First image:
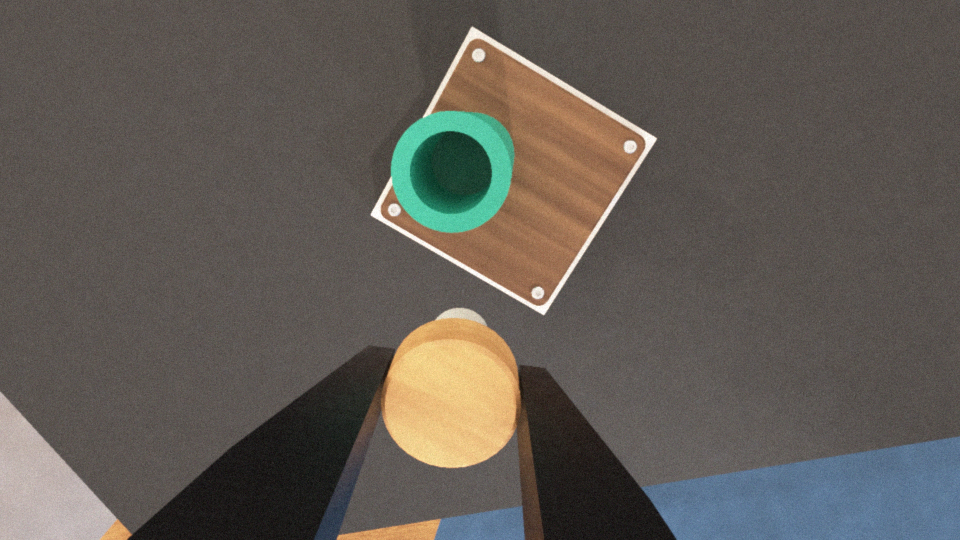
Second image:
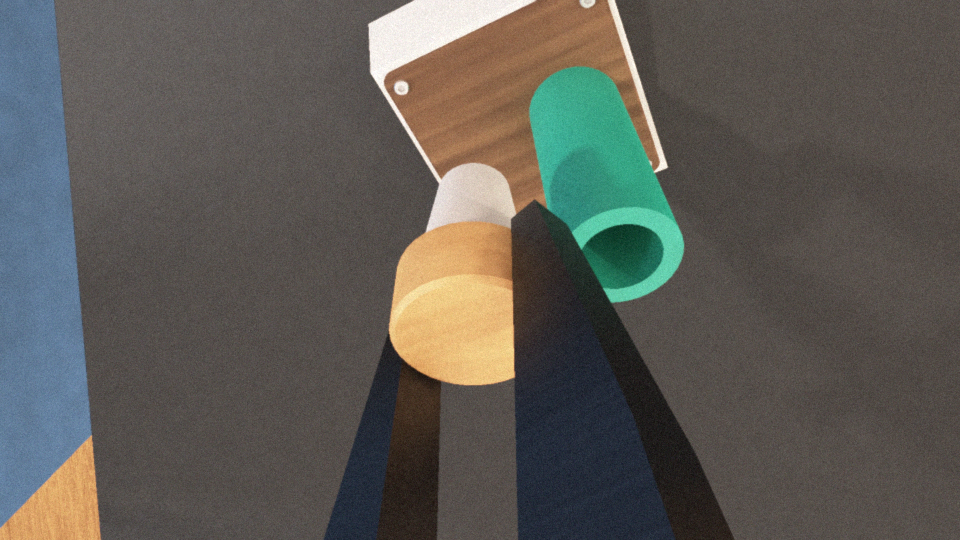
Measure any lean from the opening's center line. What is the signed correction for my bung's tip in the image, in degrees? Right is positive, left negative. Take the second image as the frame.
-2.4°
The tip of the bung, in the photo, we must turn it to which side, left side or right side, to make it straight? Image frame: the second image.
left
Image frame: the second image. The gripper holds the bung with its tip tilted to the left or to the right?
The tip is tilted to the right.
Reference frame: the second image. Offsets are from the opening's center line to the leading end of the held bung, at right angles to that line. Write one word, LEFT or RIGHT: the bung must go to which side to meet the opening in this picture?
RIGHT
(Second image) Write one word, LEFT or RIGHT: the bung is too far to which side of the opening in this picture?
LEFT
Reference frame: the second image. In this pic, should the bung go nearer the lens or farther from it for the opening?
Farther
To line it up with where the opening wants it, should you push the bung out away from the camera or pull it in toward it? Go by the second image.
Push out
